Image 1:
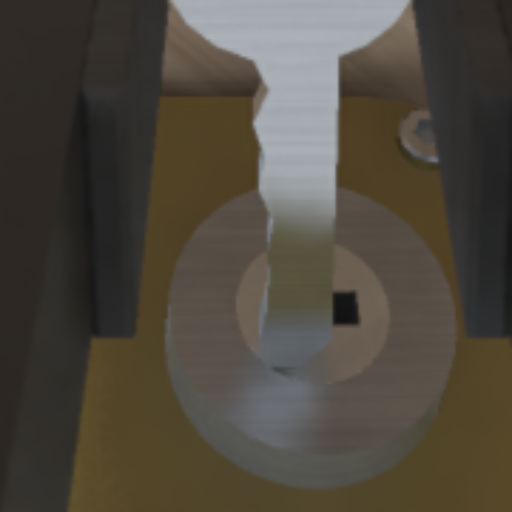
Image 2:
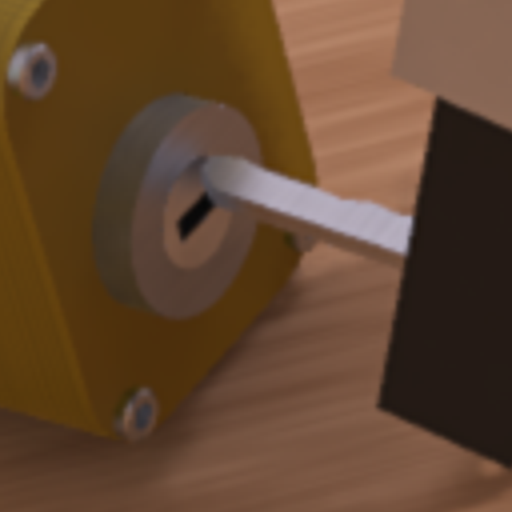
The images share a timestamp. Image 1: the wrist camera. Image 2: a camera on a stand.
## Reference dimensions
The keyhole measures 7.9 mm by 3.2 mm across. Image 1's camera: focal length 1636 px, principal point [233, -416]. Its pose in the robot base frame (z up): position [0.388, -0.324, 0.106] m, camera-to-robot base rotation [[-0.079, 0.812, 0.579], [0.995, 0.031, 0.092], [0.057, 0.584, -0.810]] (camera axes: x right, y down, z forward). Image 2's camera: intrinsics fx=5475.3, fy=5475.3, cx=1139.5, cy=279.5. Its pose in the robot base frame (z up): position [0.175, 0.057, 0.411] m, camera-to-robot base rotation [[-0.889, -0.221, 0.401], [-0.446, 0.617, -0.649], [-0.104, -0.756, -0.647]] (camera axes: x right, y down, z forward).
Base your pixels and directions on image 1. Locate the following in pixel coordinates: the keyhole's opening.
[312, 308]

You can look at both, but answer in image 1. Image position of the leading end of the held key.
[286, 353]

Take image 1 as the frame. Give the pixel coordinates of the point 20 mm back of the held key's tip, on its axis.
[288, 173]

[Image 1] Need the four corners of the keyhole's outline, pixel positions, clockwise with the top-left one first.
[265, 291], [356, 291], [360, 326], [268, 327]

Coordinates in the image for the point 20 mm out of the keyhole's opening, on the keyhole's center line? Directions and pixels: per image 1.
[339, 168]

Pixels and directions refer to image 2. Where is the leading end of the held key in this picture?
[206, 170]

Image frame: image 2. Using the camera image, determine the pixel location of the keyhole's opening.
[198, 211]

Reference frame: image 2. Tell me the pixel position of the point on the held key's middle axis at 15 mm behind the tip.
[325, 210]

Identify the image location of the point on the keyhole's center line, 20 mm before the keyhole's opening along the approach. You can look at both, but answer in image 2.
[345, 250]

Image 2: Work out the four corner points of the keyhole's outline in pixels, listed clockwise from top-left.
[214, 179], [220, 201], [181, 244], [175, 222]

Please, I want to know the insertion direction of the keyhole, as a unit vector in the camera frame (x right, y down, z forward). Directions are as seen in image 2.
[-0.89, -0.22, 0.40]

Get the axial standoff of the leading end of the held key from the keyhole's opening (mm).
0.5

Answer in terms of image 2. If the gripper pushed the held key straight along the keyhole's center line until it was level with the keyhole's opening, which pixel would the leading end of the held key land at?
[203, 169]

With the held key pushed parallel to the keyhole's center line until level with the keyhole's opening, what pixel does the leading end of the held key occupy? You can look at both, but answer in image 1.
[286, 356]

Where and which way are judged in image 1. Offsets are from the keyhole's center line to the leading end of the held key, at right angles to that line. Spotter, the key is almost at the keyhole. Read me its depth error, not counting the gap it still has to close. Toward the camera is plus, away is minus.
+4.7 mm

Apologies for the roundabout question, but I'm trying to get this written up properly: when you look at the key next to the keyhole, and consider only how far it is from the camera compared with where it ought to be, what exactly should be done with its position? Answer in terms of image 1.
Move it farther from the camera

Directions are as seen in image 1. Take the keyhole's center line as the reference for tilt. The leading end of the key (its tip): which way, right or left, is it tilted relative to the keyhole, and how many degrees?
Right, 7°

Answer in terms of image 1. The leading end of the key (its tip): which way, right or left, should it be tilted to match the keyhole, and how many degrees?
Left, 7°

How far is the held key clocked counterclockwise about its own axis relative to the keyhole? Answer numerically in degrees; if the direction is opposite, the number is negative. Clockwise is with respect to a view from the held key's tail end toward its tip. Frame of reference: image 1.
-4

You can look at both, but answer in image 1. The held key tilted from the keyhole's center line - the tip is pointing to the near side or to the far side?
near side

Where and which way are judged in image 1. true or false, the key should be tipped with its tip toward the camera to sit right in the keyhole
false

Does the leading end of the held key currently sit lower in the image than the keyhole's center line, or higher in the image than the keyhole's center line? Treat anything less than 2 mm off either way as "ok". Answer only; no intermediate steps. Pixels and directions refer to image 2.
higher

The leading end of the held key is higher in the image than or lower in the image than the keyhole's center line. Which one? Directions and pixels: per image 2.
higher

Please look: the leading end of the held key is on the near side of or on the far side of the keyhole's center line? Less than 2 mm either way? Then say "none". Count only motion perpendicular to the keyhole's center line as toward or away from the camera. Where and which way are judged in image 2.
none

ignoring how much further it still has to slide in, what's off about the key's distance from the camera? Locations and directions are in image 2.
it's too close

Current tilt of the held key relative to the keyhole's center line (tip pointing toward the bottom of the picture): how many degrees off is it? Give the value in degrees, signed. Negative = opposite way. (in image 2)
-4

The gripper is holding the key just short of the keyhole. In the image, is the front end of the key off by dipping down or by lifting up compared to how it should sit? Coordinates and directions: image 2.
up
